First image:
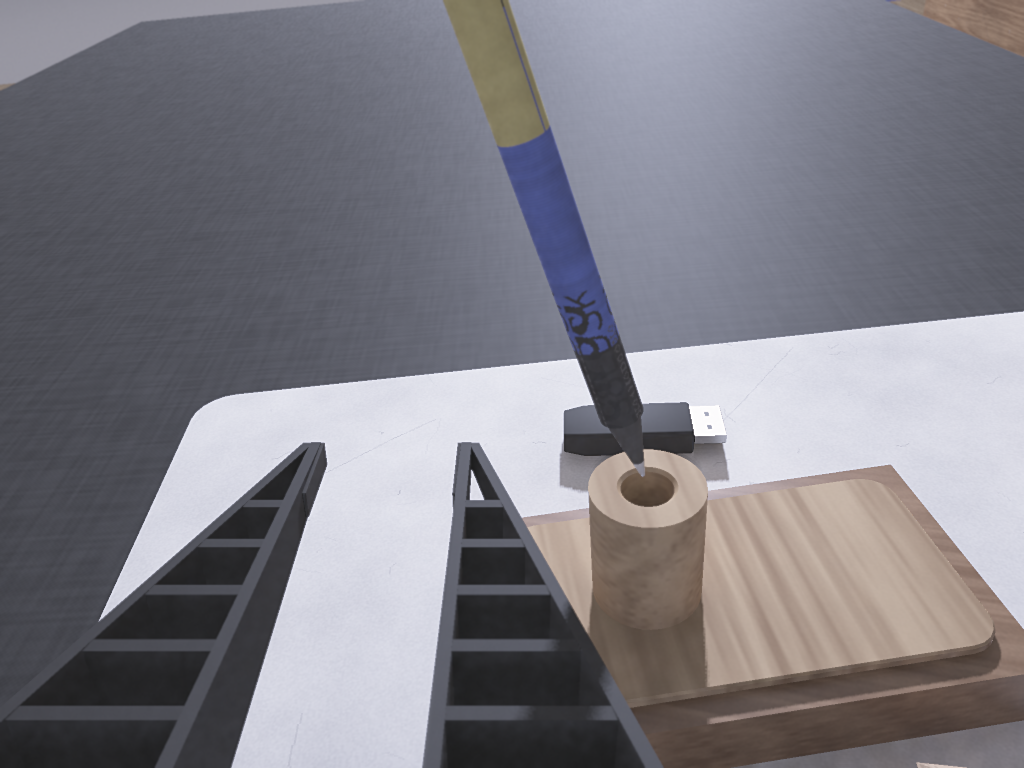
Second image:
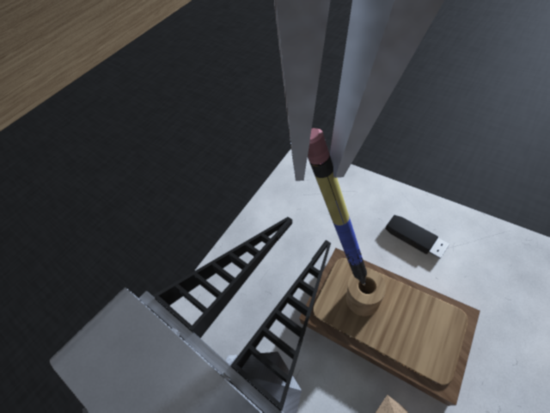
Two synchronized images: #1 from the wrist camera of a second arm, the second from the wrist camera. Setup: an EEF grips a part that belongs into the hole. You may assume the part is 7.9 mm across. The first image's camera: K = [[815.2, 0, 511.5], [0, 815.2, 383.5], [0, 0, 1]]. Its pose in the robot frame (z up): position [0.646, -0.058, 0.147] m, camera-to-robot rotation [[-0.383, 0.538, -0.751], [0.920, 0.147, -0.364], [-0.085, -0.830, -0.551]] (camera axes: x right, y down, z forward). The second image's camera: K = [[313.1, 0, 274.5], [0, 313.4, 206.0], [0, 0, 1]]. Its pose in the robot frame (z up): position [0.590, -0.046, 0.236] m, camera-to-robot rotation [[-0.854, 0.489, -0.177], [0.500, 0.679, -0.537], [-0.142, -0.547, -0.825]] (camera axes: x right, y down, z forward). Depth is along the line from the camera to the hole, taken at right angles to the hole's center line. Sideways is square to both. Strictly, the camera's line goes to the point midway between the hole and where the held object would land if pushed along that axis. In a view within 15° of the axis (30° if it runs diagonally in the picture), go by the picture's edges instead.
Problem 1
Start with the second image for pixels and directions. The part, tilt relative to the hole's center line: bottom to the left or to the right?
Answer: right
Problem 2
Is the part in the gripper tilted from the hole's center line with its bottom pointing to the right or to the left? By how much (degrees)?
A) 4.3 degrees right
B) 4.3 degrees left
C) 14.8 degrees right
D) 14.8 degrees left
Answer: C
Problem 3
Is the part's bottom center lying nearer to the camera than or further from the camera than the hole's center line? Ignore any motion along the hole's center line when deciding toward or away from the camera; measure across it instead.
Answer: nearer
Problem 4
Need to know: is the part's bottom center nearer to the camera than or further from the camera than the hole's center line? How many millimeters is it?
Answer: 1.7 mm nearer
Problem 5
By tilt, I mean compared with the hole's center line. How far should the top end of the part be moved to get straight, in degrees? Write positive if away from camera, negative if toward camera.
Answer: -1.9°
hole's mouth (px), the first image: [647, 486]
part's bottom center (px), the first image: [643, 474]
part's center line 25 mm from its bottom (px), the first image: [605, 368]
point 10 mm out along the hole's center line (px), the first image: [647, 444]
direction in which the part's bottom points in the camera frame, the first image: [0.34, 0.77, 0.55]
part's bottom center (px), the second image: [364, 284]
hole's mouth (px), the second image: [366, 285]
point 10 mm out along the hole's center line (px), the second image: [368, 279]
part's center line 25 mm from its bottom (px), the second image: [356, 264]
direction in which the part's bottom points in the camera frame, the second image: [0.36, 0.62, 0.70]
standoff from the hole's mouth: 4.6 mm
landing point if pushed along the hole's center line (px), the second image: [363, 287]
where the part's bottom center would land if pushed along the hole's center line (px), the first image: [642, 493]
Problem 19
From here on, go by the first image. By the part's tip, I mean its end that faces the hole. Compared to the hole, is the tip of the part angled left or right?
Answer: Right.
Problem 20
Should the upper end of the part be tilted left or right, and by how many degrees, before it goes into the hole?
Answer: Right, 14.4 degrees
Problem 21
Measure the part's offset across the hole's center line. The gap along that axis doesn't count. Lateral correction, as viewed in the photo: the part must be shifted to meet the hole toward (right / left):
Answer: Right
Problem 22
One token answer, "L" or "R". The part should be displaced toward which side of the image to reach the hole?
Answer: R
